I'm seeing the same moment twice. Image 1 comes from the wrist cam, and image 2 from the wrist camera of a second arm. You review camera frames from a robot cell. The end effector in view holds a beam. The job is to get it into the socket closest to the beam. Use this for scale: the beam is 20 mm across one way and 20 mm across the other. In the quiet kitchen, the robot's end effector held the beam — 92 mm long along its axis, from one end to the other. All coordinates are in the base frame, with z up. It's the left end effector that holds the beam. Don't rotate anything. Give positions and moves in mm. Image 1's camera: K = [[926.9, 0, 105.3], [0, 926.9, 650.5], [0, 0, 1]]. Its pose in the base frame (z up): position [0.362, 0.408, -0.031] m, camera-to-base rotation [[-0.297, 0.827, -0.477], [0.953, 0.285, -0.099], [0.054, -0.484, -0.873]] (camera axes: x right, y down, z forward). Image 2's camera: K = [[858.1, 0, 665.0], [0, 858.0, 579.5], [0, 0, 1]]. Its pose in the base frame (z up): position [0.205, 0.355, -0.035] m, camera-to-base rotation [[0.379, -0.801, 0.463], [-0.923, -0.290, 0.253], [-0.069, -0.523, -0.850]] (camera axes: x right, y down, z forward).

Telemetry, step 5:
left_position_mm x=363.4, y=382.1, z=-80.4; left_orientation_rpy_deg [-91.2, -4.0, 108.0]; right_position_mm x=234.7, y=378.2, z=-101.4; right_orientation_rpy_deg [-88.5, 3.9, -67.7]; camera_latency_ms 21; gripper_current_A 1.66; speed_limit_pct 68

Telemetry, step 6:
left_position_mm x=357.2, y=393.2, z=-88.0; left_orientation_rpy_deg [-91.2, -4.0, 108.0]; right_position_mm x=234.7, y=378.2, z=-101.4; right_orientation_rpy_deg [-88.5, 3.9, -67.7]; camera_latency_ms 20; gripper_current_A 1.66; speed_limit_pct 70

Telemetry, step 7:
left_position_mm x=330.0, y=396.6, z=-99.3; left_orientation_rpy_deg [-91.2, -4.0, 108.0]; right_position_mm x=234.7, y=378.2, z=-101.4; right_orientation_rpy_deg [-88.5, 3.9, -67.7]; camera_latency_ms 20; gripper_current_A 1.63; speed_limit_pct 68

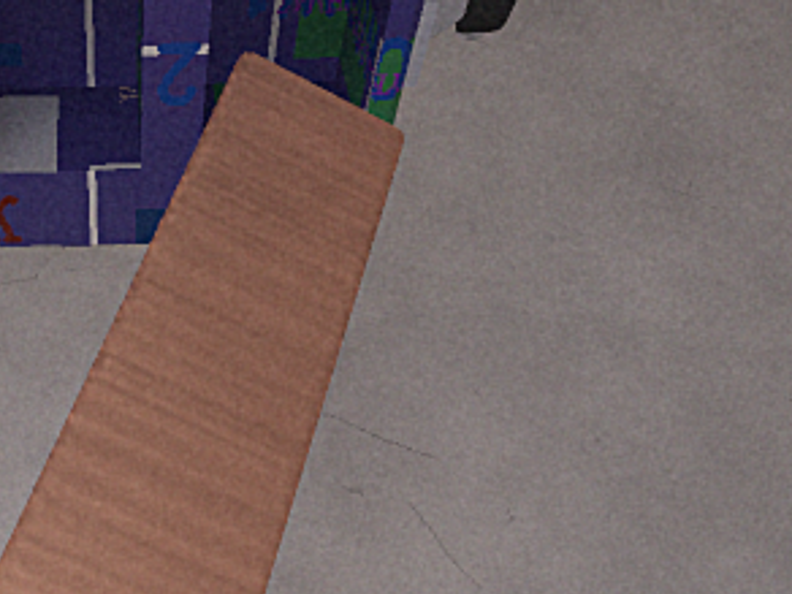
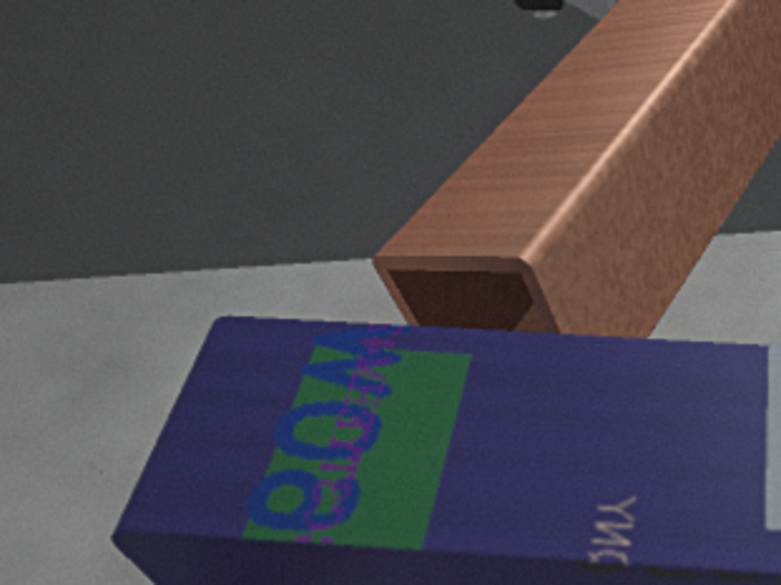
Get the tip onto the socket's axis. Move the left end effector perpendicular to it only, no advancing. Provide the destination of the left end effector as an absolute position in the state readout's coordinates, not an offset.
x=329.5, y=398.2, z=-97.8

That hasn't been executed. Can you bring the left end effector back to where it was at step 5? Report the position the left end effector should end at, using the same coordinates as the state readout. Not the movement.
x=363.4, y=382.1, z=-80.4
